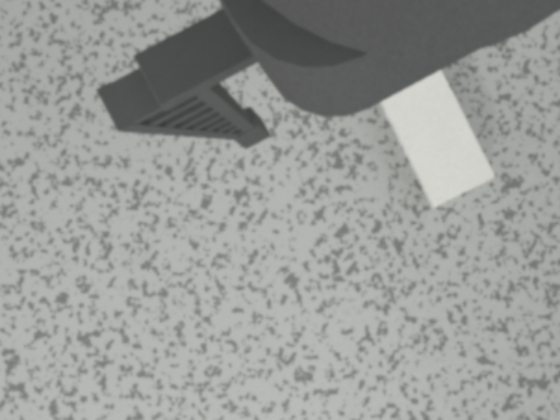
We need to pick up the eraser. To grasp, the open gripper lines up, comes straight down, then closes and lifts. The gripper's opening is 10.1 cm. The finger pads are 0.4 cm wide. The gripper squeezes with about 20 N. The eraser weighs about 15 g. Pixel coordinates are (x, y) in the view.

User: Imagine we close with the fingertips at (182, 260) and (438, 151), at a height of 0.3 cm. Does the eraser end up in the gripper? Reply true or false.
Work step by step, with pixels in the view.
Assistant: Way in: a finger hits the eraser at (446, 156).
Answer: false
